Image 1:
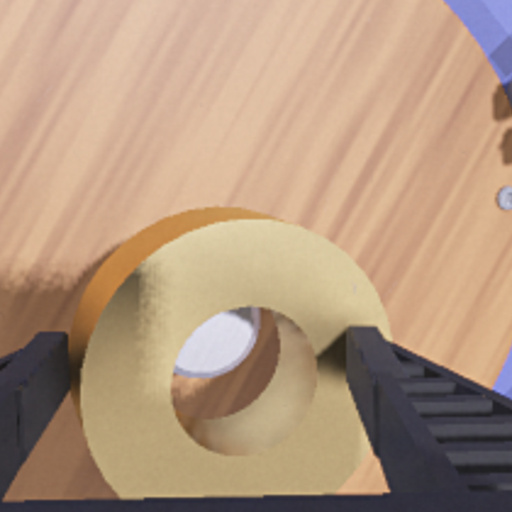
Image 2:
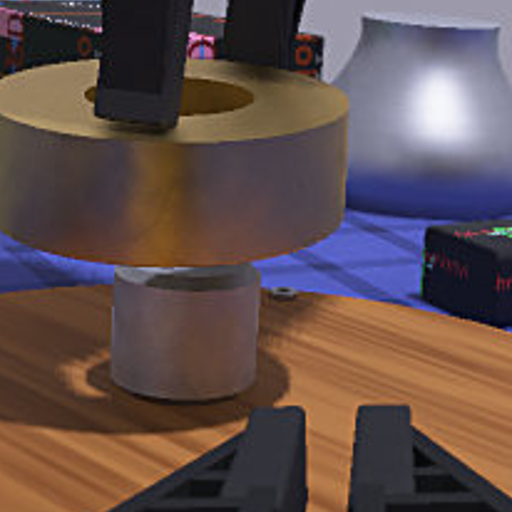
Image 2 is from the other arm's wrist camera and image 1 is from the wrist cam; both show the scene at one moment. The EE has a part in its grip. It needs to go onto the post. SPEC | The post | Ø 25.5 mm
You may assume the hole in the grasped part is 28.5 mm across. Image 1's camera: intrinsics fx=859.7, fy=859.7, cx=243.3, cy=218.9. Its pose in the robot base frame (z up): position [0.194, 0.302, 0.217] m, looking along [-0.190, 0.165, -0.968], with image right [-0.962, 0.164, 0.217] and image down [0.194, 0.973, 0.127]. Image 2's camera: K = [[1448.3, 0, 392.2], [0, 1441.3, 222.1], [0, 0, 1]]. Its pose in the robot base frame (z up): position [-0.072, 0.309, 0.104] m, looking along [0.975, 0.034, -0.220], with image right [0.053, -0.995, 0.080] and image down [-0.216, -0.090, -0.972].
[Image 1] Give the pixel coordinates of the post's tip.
(204, 324)

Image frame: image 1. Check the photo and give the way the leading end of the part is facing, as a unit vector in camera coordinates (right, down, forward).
[-0.31, -0.13, 0.94]

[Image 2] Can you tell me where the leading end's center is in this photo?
(169, 208)

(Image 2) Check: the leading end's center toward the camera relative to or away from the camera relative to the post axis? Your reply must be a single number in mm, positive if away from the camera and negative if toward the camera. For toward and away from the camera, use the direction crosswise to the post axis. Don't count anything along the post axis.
+0.6

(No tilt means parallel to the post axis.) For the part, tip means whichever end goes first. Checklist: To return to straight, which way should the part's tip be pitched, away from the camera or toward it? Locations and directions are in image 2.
The tip should be pitched 5° toward the camera.

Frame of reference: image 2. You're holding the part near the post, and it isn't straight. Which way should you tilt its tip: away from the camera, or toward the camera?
toward

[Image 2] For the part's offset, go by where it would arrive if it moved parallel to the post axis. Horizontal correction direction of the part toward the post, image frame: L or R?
R

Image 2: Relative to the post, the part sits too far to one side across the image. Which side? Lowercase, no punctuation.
left

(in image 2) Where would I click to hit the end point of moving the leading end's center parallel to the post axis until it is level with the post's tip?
(167, 258)

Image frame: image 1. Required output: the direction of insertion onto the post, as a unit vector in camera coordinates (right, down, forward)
[-0.22, -0.13, 0.97]

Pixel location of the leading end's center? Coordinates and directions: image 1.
(215, 352)

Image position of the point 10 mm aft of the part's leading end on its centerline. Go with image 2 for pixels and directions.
(170, 152)

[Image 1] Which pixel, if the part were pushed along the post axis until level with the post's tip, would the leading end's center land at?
(207, 340)

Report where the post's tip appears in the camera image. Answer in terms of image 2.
(188, 260)

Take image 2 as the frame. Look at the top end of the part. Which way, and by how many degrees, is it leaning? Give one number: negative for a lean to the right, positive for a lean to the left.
+2°

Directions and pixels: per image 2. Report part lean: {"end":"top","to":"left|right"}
{"end":"top","to":"left"}

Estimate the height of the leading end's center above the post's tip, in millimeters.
9.0 mm

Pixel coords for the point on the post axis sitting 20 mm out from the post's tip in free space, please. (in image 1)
(222, 349)

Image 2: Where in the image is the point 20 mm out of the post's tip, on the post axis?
(194, 147)
